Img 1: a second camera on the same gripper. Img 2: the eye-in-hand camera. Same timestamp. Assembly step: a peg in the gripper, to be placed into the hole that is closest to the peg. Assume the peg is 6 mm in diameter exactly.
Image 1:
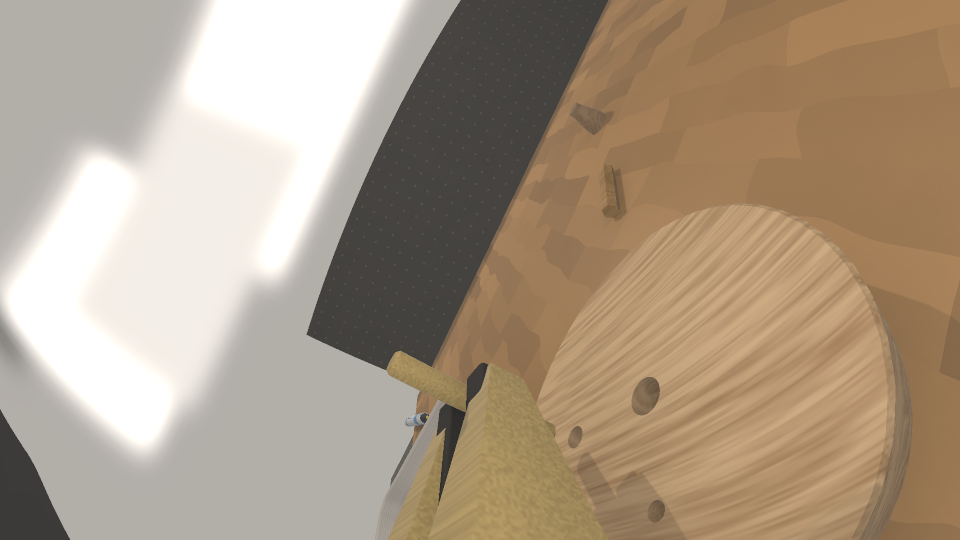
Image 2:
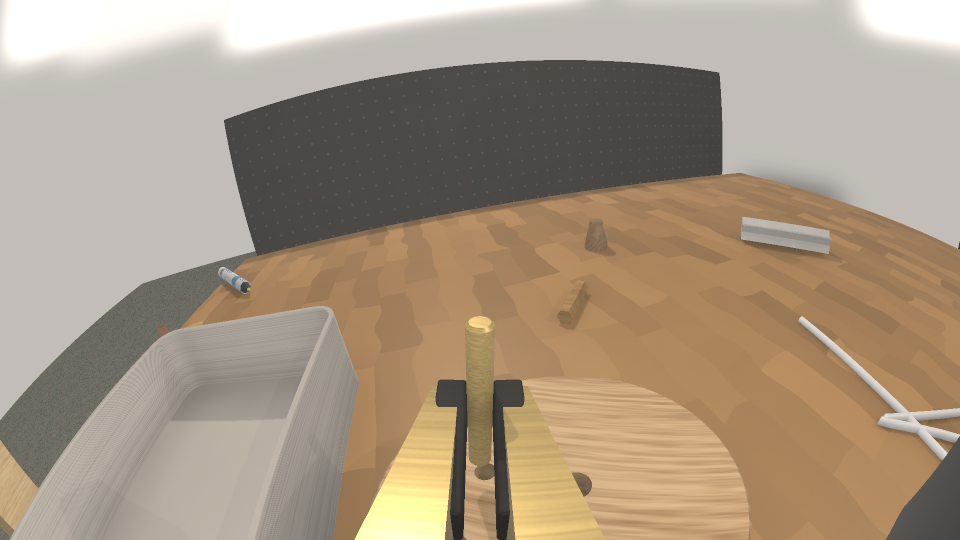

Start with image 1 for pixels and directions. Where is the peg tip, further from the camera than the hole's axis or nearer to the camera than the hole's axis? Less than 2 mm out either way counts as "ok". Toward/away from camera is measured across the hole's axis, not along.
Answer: ok
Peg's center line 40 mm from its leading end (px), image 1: (407, 369)
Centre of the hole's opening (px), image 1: (575, 437)
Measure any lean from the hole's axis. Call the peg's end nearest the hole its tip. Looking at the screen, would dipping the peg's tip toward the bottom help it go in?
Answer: No
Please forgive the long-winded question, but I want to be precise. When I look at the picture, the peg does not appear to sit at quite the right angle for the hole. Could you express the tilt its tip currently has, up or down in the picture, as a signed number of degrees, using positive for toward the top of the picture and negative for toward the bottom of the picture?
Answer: -5°
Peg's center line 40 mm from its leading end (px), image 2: (479, 339)
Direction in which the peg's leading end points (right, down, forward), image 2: [0.00, 0.92, 0.40]
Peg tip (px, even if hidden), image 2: (479, 459)
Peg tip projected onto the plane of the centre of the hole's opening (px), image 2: (483, 474)
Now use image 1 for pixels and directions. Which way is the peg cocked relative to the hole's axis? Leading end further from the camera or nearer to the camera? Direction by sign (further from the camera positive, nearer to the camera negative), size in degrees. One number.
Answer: 5
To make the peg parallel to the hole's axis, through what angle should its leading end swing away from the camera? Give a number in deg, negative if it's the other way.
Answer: -5
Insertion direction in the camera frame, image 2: [0.13, 0.91, 0.39]
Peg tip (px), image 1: (549, 435)
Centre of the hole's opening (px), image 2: (485, 471)
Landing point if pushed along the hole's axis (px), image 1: (574, 441)
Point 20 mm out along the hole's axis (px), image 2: (475, 427)
